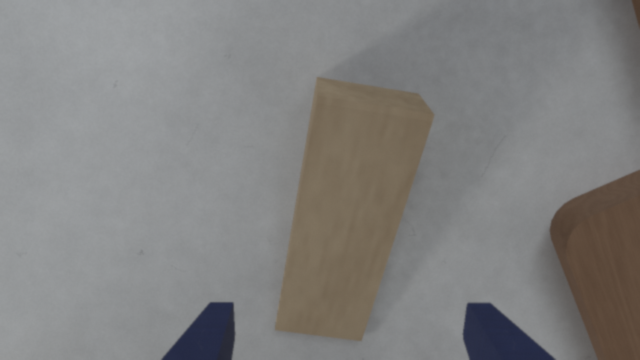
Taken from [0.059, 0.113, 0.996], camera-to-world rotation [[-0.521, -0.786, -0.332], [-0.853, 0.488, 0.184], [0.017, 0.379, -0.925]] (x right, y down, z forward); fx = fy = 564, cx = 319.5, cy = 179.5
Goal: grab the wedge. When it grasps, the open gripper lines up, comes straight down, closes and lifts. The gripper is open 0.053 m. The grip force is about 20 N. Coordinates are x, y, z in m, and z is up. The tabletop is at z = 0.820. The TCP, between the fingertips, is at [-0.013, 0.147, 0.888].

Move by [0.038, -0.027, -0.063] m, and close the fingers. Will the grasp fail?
Yes

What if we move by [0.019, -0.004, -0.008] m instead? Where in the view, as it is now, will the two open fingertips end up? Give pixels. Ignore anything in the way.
[205, 230] and [436, 232]

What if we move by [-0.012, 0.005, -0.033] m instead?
[258, 287] and [439, 287]
